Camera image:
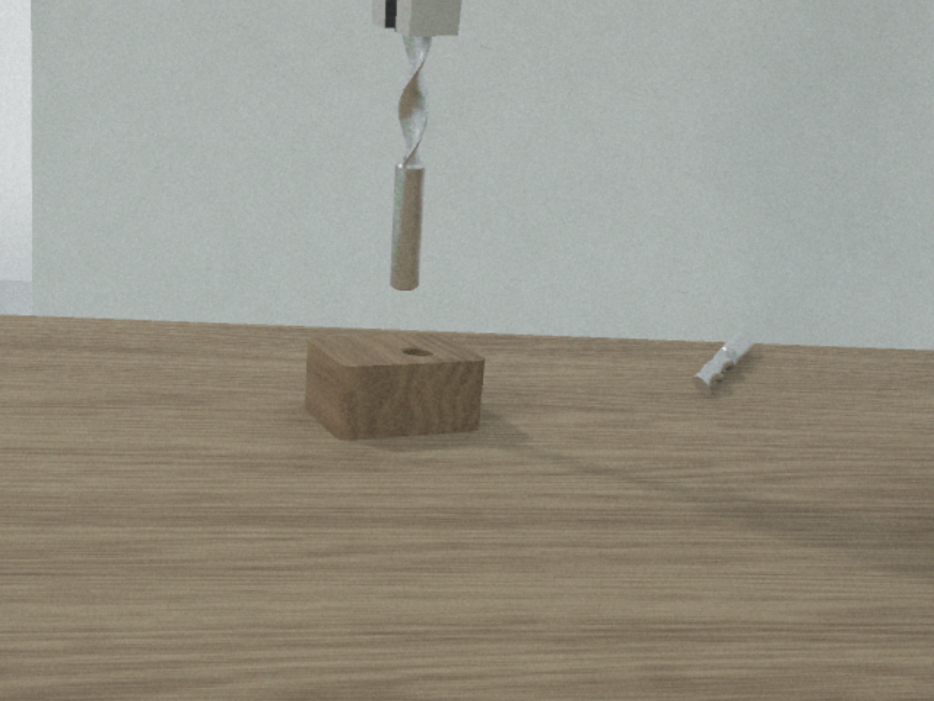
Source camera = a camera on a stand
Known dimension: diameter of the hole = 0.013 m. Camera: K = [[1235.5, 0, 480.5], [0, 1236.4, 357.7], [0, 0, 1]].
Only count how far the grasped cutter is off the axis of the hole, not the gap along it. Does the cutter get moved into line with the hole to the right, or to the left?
right
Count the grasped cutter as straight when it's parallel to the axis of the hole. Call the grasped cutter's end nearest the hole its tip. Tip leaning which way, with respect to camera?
Away from the camera.
